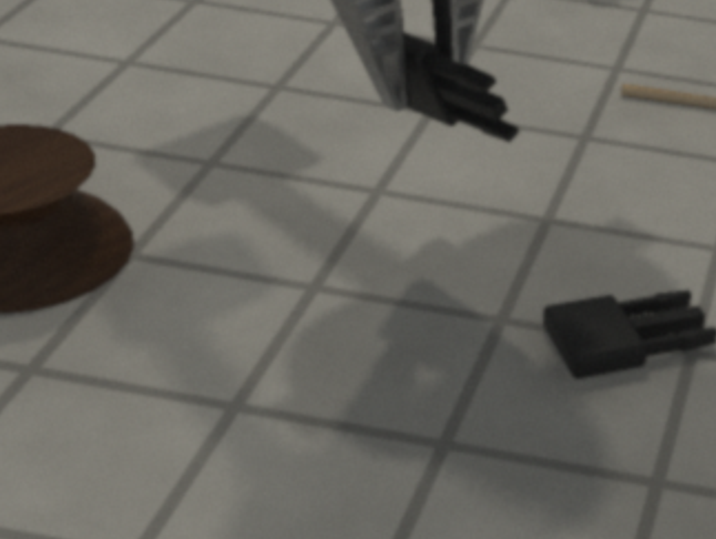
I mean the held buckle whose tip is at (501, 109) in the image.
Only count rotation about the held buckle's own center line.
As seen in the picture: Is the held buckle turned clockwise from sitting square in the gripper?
No
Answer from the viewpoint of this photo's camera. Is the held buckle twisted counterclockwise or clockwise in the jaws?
Counterclockwise
